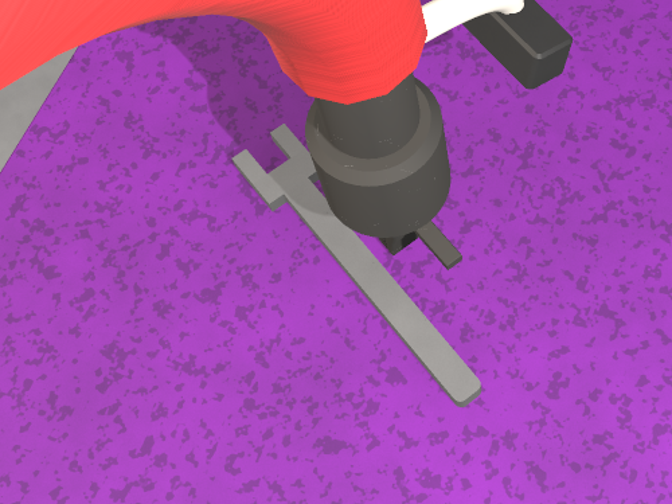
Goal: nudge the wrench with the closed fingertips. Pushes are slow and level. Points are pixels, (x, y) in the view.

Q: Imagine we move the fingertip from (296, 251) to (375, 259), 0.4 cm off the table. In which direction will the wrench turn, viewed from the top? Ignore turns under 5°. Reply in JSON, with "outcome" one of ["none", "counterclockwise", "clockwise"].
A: {"outcome": "none"}
